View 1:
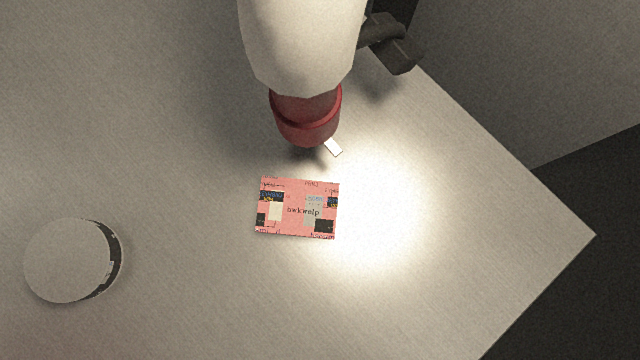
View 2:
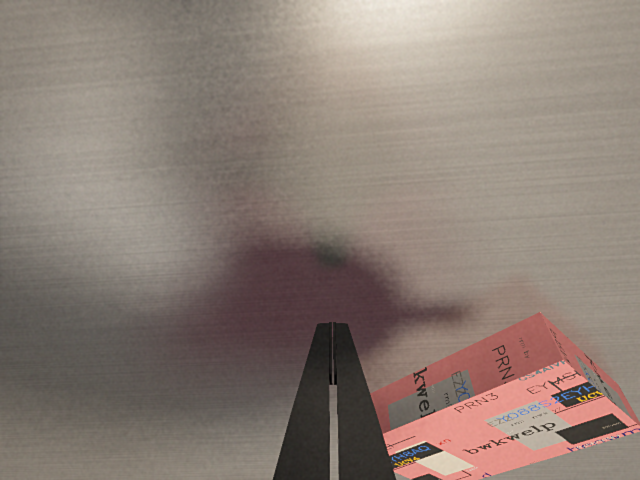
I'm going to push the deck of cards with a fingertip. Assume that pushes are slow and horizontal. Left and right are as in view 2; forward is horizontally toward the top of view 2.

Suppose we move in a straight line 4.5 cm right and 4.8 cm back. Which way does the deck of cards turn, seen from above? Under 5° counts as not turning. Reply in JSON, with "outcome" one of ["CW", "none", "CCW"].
{"outcome": "none"}

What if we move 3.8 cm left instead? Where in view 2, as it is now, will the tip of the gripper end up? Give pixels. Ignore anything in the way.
(195, 326)

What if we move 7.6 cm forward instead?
(342, 28)

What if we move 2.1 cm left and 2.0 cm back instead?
(263, 367)

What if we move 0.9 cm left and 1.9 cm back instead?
(303, 364)
